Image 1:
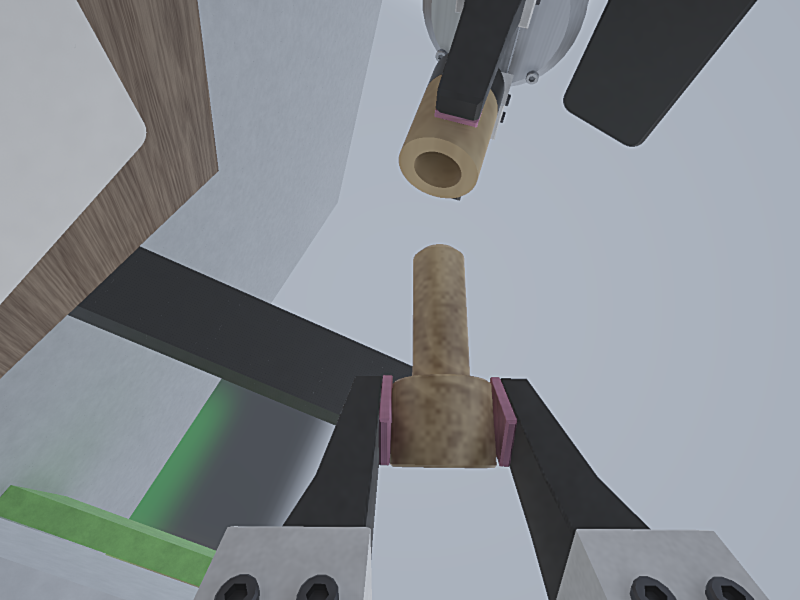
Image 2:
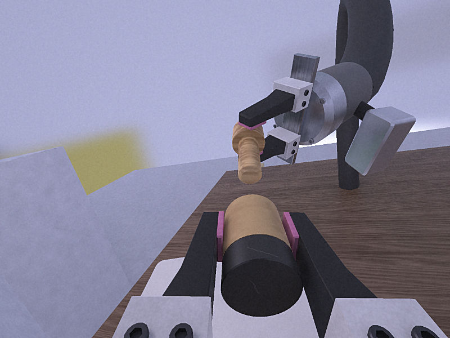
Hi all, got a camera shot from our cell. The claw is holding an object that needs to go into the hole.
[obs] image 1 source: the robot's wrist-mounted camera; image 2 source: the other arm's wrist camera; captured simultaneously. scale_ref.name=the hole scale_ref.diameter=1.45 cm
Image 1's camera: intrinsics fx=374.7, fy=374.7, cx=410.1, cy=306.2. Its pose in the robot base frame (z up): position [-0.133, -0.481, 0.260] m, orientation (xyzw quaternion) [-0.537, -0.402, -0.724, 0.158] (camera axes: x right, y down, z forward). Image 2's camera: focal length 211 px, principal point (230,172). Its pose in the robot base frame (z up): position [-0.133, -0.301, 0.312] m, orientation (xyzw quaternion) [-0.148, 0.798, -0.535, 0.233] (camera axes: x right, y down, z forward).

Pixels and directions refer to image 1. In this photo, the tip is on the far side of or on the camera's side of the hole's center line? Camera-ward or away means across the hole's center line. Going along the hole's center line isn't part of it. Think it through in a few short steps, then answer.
Image 1: tip at (438,253), hole at (437,170)
Image 2: tip at (250,177), hole at (251,218)
Let g be the gap along the axis, d the offset away from image 1's camera, and s the offset to the right in image 1
s ≈ 7.7 mm
In image 1 it looks 19.2 mm out along the axis: 0.76 g + 0.64 d - 0.03 s = 19.2
In image 2 it looks 2.3 mm across the axis (right is positive): -1.0 d + 0.05 s = 2.3
Solving: g = 27.2 mm, d = -1.9 mm
Final answer: Camera's side
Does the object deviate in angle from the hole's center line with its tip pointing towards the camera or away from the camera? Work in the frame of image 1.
Away
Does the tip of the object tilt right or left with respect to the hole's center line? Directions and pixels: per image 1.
Left
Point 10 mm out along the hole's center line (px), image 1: (427,197)
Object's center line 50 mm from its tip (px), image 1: (442,457)
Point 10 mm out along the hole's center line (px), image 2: (249,206)
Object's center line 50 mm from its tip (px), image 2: (247,132)
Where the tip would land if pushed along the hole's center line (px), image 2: (254,202)
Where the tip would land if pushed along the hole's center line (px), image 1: (463,175)
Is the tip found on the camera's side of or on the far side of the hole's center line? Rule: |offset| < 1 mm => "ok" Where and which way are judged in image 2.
Camera's side
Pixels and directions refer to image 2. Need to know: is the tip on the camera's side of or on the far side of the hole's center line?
Camera's side
